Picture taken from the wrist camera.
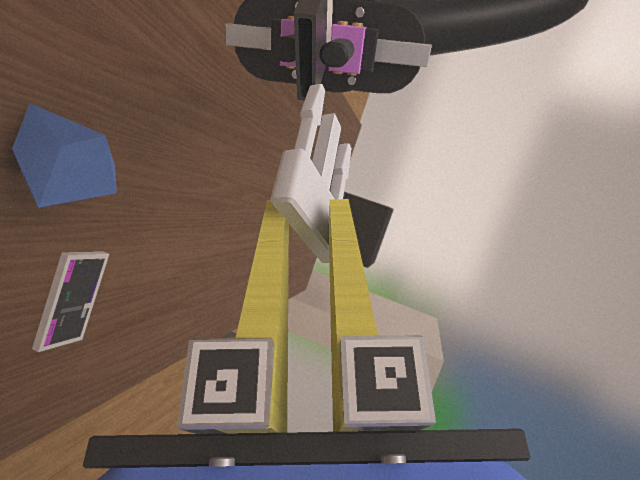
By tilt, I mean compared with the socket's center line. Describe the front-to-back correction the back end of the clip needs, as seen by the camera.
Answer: Leaning toward the camera
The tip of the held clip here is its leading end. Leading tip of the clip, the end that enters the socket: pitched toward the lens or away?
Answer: Toward the lens
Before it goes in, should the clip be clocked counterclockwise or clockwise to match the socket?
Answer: clockwise
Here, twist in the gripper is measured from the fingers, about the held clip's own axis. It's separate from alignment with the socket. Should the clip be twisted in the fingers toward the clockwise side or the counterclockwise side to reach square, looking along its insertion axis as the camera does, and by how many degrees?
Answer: the clockwise side, 22.0 degrees
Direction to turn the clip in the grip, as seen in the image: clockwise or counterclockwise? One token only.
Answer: clockwise
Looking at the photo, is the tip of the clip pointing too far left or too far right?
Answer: It's pointing too far left.
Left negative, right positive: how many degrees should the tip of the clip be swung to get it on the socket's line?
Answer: 1.7°
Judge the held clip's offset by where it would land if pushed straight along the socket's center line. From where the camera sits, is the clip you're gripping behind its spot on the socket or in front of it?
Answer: In front
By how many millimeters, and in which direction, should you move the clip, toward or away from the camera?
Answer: 10.7 mm away from the camera
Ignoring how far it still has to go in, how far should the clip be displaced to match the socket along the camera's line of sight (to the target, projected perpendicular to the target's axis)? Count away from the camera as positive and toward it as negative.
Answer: +10.7 mm
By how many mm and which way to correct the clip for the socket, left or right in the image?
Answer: 16.3 mm left
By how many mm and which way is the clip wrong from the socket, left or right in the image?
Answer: 16.3 mm right
